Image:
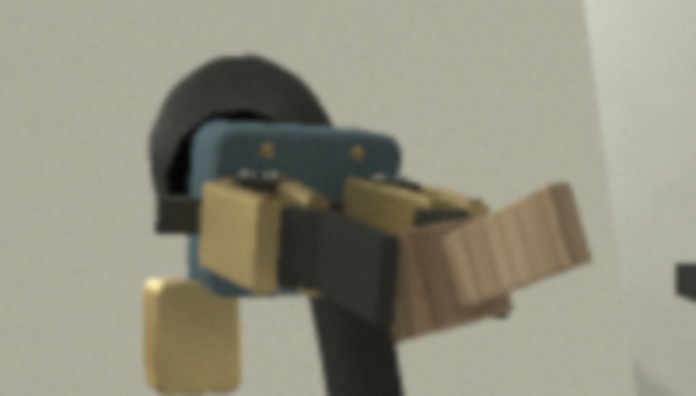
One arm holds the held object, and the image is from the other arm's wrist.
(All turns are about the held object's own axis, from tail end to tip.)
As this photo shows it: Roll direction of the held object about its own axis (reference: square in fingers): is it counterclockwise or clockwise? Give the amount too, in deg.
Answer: counterclockwise, 10°
